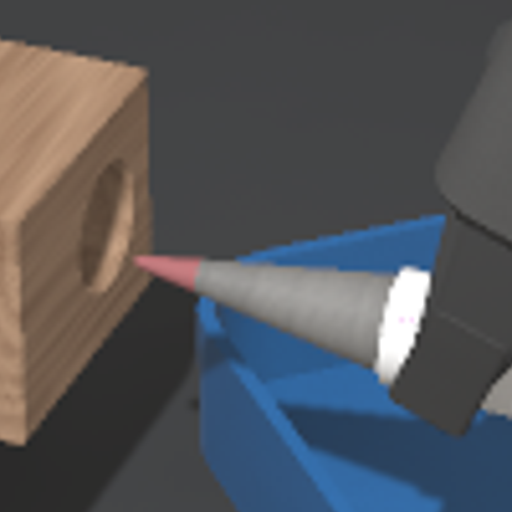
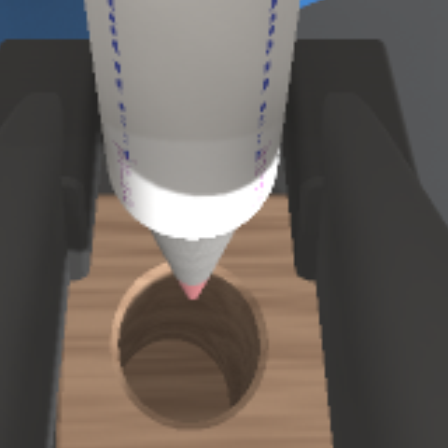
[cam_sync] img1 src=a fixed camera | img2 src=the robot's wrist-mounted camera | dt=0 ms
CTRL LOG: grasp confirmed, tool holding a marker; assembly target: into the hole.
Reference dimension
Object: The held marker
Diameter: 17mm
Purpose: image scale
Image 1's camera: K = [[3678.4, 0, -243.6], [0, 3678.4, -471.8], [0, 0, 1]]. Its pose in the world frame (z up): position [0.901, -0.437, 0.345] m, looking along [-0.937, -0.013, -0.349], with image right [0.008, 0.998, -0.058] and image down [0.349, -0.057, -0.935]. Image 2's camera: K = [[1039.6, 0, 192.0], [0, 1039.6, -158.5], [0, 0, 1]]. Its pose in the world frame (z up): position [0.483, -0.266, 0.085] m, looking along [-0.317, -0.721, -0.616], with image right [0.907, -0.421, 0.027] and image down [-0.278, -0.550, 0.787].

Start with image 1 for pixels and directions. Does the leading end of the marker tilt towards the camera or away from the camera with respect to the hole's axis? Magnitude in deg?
6 degrees towards
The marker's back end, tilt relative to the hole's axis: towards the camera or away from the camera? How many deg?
6 degrees away
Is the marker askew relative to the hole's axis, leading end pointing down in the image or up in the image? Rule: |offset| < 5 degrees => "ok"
ok
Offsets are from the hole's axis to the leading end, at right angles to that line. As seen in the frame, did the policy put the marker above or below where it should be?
Below
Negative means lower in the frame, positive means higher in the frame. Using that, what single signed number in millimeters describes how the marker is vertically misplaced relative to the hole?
-3.9 mm
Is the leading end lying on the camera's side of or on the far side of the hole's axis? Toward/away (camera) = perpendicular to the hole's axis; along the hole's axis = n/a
far side
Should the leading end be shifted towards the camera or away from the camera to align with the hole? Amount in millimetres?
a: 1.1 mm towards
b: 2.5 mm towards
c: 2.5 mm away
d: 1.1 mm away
b
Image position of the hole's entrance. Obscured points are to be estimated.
(107, 226)
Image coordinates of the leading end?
(137, 260)
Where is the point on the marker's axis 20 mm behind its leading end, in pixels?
(266, 293)
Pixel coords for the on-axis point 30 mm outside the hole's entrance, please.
(297, 269)
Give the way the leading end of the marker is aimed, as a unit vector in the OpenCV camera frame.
[-0.91, -0.16, 0.38]
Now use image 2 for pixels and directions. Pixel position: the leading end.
(192, 292)
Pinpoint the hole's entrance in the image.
(189, 340)
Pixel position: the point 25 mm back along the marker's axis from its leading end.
(192, 212)
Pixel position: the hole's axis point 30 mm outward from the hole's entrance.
(209, 272)
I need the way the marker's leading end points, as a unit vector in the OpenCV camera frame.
[0.00, 0.67, 0.74]
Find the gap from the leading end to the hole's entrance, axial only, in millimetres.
4.7
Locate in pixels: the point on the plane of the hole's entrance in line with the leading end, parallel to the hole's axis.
(189, 302)
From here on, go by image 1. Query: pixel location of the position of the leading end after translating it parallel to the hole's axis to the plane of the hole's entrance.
(107, 254)
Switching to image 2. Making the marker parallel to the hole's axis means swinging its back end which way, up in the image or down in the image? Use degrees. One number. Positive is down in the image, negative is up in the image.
+4
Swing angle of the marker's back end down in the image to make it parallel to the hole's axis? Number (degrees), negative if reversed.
+4
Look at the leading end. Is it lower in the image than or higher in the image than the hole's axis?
higher
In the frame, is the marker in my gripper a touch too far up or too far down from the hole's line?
up
